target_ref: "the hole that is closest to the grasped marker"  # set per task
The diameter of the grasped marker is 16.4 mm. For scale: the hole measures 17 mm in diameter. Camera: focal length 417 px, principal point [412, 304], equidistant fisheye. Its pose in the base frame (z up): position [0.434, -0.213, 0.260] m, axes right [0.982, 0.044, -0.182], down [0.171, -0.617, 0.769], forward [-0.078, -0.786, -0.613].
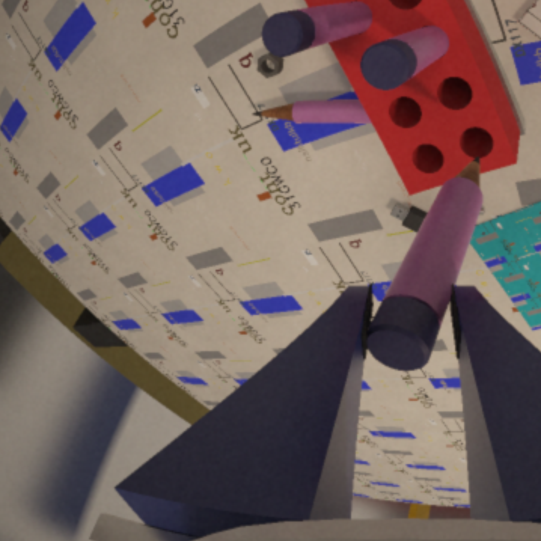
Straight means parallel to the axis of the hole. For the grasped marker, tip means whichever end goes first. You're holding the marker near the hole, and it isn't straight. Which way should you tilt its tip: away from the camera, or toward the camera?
away
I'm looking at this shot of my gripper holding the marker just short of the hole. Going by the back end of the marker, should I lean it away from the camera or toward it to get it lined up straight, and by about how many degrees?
Toward the camera, 2.1°
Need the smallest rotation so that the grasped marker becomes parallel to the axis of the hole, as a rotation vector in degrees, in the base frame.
[-2, 2, 0]
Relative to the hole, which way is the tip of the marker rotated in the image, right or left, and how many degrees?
Right, 1.7 degrees
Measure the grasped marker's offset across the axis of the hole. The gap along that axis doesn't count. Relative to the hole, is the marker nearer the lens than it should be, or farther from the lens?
Nearer
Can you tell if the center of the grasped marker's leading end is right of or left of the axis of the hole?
Right
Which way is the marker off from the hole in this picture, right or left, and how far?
Right, 3.1 mm
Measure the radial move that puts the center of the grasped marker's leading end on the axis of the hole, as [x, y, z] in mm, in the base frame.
[-3.5, -2.2, 0.0]
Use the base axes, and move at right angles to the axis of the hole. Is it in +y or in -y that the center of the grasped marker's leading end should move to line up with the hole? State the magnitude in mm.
2.2 mm -y
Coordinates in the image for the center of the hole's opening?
[476, 142]
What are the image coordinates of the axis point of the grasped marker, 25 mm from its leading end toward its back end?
[467, 182]
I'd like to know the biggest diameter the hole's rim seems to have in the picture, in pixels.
34
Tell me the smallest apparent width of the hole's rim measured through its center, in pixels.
31
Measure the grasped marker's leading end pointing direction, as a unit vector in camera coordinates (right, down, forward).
[0.29, -0.67, 0.68]
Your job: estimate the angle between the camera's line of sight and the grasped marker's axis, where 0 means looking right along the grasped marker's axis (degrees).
25.0
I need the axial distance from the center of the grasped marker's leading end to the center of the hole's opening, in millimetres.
24.6
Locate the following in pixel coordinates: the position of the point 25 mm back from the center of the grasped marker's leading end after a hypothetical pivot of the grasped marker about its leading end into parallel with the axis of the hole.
[469, 181]
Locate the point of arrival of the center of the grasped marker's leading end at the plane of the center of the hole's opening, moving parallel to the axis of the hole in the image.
[483, 140]
